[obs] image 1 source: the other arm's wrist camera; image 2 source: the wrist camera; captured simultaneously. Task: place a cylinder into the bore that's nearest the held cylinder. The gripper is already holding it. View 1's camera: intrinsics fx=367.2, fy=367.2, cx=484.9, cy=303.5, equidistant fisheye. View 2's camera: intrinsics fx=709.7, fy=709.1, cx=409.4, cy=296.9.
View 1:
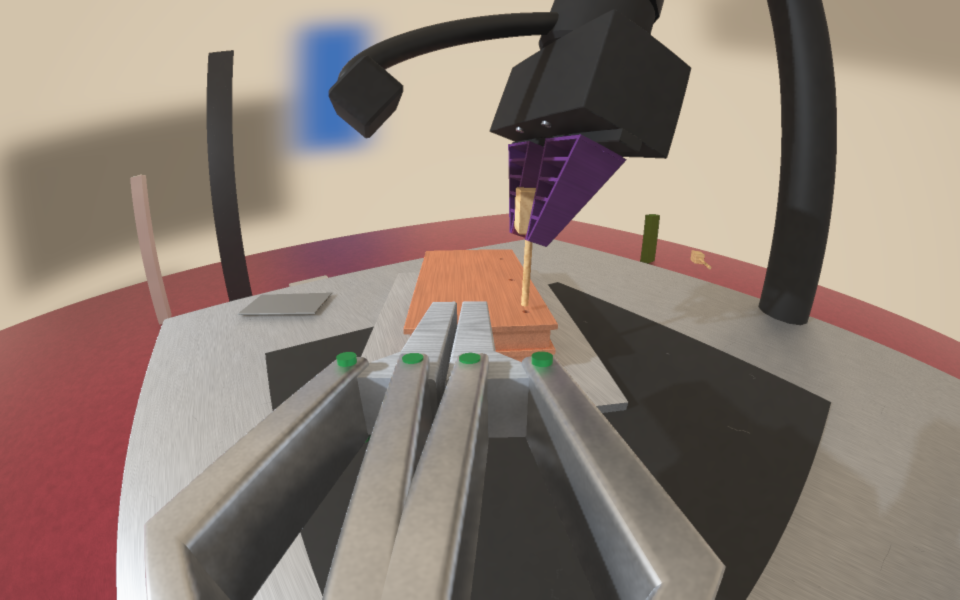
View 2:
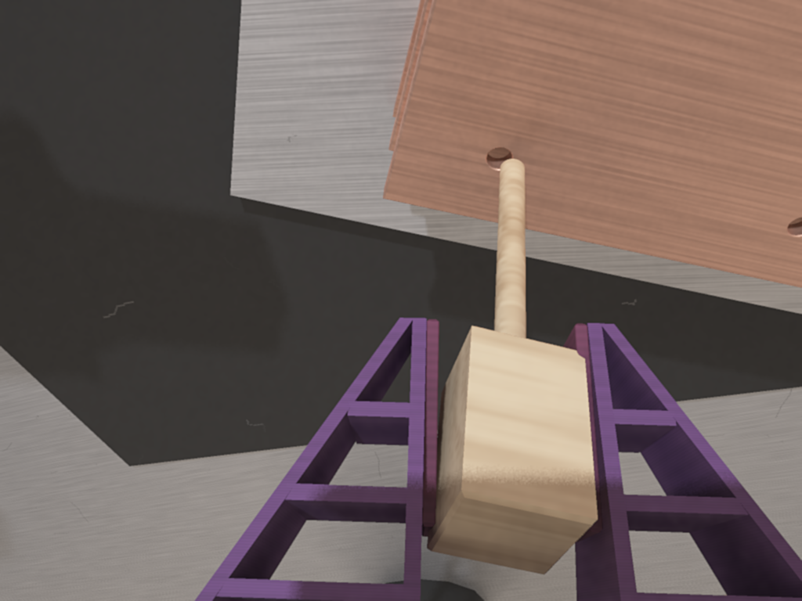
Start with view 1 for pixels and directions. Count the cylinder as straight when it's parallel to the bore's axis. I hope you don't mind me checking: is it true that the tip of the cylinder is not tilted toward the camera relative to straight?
Yes
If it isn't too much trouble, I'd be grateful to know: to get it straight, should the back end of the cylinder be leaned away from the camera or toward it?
Away
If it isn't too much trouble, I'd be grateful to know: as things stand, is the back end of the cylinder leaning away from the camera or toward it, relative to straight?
Toward
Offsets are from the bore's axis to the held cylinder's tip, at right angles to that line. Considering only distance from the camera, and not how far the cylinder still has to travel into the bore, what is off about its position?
It is too far from the camera
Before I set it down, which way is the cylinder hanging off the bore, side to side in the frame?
Left
